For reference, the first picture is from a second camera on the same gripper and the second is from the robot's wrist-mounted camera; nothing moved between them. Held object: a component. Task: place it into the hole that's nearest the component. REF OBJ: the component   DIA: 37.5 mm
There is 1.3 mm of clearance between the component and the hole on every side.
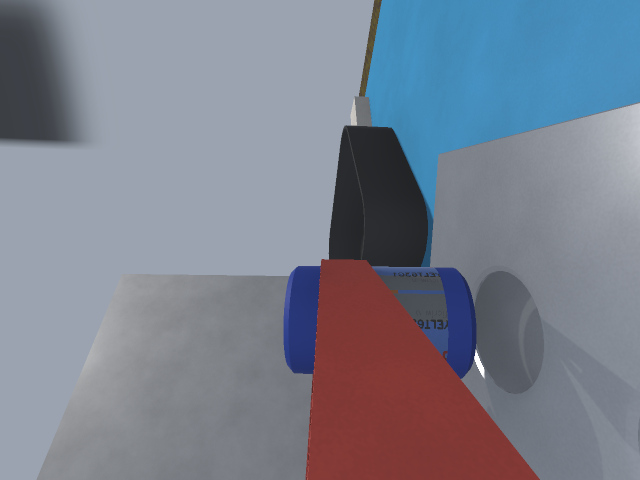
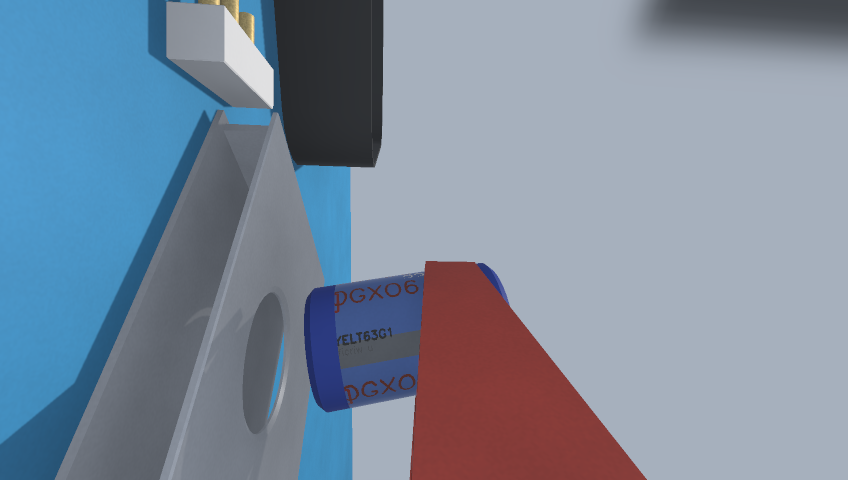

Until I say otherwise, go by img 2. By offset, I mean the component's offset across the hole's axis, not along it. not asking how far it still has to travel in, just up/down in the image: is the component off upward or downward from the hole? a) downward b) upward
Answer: b
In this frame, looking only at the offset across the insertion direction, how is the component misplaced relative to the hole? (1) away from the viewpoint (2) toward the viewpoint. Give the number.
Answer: 1
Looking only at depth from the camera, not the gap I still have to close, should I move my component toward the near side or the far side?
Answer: Toward the near side.
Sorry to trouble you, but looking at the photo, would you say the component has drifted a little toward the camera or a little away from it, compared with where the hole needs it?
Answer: away
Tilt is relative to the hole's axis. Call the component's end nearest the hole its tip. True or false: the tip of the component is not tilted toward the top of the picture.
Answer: True
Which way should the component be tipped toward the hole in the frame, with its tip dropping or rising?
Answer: rising
